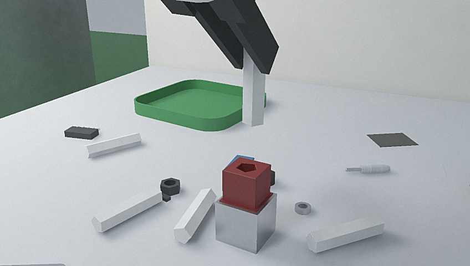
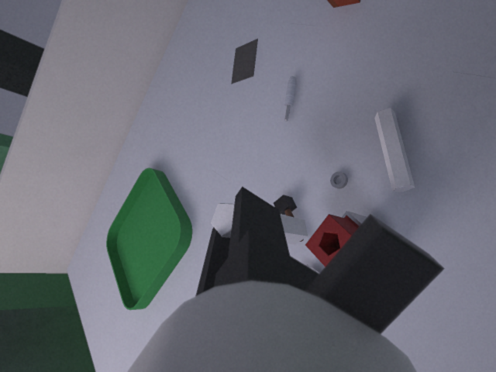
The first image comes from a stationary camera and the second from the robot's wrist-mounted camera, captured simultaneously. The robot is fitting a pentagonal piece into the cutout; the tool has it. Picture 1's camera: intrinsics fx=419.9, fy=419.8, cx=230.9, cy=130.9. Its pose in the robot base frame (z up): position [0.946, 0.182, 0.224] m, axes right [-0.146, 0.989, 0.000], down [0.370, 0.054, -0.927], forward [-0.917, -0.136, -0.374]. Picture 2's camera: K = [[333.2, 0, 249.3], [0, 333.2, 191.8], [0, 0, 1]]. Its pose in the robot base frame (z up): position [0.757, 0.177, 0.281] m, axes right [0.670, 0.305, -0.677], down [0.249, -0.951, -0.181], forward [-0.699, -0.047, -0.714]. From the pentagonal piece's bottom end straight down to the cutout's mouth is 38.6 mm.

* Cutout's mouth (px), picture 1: [247, 167]
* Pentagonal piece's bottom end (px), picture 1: [253, 122]
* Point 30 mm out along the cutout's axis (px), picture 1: [247, 133]
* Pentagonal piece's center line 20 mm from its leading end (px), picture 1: [254, 98]
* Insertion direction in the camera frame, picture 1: [0.00, 0.93, 0.37]
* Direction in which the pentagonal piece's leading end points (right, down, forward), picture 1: [0.00, 0.89, 0.46]
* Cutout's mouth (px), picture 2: [329, 242]
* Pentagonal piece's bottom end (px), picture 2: [296, 230]
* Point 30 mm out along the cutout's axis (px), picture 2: [306, 239]
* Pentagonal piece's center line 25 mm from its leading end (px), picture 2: [275, 226]
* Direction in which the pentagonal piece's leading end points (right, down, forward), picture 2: [0.60, 0.17, 0.78]
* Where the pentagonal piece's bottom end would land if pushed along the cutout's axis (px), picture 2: [327, 235]
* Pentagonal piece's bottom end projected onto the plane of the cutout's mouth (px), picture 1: [252, 165]
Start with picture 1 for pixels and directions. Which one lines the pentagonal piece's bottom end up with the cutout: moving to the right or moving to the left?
Left
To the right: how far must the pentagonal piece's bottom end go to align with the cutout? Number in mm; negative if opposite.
-4.4
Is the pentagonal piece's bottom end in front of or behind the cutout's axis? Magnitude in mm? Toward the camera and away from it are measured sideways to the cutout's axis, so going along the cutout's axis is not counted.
2.7 mm behind
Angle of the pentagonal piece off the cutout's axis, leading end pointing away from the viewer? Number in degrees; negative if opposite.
+6
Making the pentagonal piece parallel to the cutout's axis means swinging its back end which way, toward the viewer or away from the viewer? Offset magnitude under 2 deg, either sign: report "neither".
Away
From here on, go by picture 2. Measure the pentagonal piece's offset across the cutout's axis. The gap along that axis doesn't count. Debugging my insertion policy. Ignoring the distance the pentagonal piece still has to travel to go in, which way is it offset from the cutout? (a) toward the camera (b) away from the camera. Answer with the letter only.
b
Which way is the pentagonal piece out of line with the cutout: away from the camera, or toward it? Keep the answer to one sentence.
It is out of line away from the camera.
